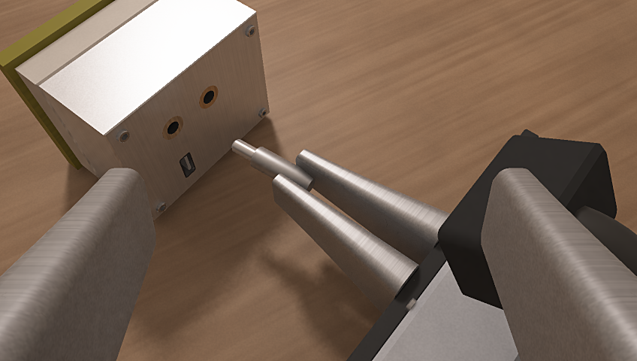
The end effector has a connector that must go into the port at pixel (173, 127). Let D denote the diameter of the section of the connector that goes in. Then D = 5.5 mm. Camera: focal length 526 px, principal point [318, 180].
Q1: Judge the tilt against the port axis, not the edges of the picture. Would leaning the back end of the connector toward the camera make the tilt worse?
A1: No

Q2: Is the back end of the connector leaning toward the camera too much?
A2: No

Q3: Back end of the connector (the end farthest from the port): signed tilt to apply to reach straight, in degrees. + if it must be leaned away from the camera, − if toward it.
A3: -2°

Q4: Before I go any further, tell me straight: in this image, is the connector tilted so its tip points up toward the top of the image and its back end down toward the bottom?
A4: No

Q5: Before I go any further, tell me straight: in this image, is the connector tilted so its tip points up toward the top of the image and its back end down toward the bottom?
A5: No

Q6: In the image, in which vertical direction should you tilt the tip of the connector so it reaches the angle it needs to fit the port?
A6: Up

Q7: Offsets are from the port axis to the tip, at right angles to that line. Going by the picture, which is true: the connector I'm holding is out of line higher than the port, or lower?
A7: higher

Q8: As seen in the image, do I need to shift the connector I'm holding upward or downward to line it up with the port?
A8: downward

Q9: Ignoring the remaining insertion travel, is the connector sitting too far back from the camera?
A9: Yes.

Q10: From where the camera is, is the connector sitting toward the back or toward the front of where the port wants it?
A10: back

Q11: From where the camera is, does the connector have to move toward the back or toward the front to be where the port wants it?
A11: front
